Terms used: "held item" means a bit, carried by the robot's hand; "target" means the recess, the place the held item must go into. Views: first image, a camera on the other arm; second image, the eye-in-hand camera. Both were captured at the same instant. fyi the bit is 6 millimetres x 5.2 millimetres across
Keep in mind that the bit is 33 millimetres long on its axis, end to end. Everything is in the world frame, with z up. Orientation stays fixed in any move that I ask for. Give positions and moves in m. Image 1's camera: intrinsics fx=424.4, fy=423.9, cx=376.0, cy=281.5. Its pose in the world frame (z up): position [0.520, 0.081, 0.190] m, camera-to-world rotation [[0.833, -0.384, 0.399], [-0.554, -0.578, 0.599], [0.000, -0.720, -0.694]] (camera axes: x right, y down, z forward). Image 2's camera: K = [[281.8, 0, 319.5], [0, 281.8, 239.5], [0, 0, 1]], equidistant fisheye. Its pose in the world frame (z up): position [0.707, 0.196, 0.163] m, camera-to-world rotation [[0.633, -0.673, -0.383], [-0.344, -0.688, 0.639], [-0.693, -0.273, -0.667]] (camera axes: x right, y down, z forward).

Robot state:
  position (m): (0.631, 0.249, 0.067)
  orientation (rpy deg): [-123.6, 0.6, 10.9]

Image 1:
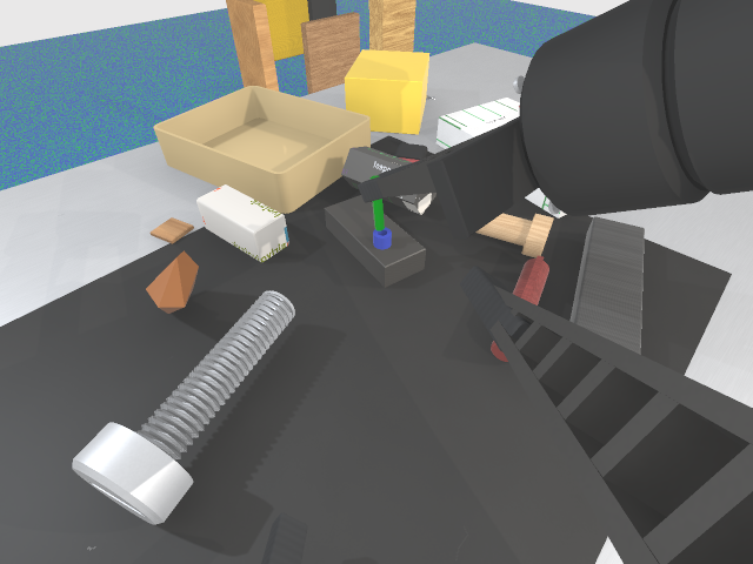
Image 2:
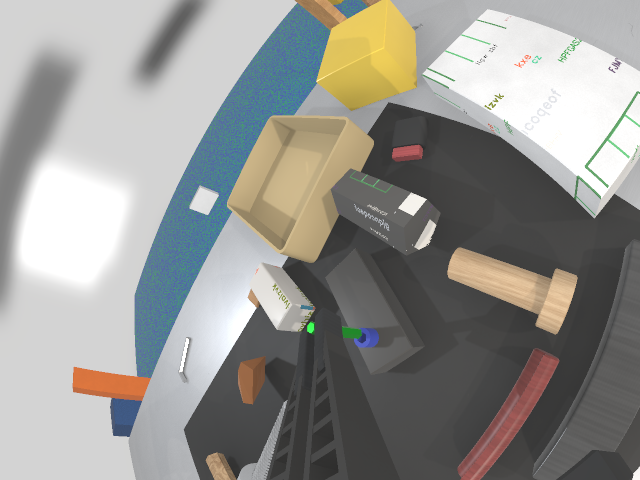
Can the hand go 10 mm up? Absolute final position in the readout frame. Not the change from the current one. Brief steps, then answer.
Now at (0.631, 0.249, 0.067)
Move by (0.000, 0.000, 0.010)
x: 0.631 + 0.000 = 0.631
y: 0.249 + 0.000 = 0.249
z: 0.067 + 0.010 = 0.077
Answer: (0.631, 0.249, 0.077)

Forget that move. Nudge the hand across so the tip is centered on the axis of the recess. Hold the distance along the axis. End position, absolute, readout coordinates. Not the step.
(0.631, 0.246, 0.067)
